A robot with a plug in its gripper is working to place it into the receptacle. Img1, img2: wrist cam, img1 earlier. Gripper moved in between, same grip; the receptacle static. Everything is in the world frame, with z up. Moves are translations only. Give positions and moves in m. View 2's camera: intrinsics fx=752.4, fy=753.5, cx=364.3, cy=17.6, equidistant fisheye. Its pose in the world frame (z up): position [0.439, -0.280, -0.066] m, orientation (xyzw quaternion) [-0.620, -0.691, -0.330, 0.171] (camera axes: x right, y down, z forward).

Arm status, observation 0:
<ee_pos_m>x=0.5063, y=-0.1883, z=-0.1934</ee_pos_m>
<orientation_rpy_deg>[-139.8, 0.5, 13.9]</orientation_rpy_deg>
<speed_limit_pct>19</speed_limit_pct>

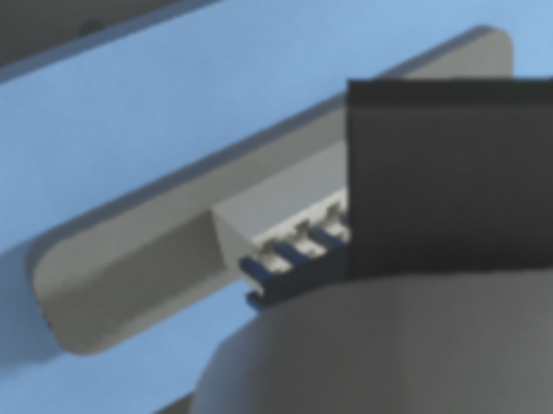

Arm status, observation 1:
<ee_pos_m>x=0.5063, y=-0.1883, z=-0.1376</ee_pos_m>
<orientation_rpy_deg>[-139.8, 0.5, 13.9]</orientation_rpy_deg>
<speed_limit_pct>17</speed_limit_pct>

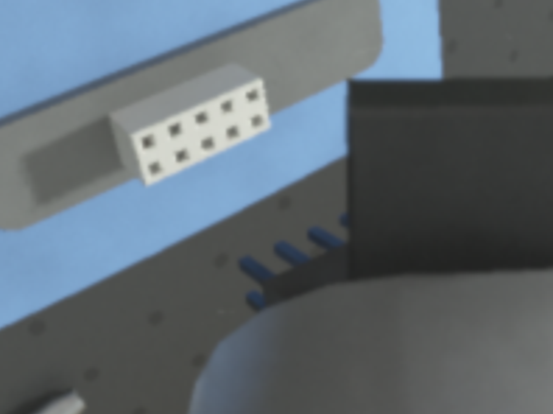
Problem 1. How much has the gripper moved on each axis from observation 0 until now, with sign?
x=0.0000, y=0.0000, z=0.0558
